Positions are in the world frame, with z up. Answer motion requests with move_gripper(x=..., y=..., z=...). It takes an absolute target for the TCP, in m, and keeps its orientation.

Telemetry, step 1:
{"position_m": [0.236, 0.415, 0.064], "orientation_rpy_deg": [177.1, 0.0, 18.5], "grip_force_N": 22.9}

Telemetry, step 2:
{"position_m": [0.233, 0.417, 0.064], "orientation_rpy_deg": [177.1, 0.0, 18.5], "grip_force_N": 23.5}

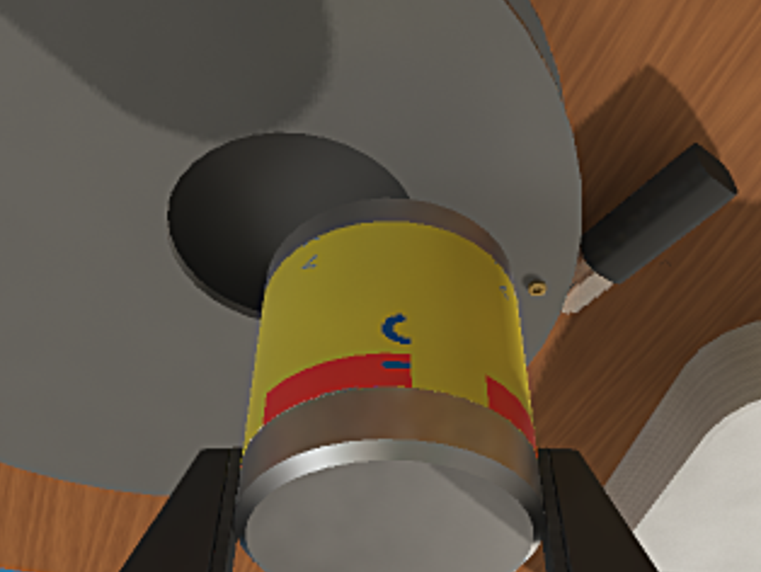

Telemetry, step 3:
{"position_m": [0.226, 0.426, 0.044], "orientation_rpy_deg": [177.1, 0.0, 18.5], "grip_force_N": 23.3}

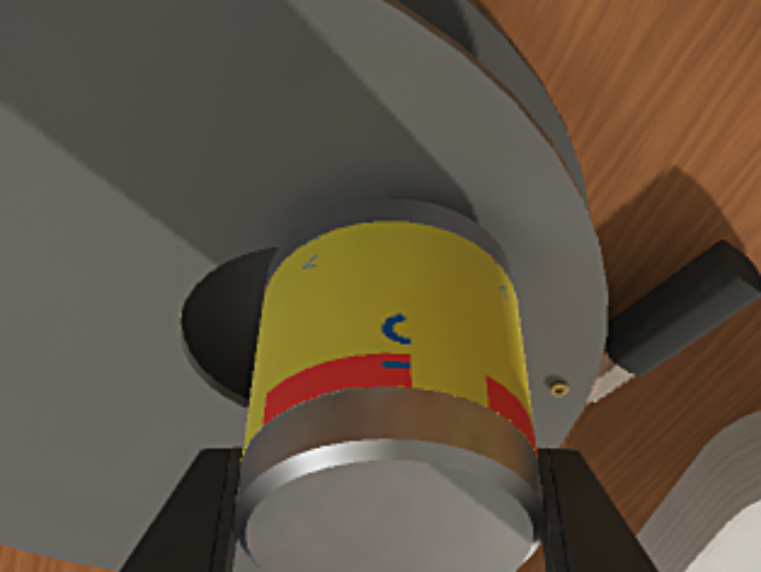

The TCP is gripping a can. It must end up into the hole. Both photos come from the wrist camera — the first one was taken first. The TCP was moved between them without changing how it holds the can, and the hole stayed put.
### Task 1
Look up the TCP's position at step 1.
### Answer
[0.236, 0.415, 0.064]
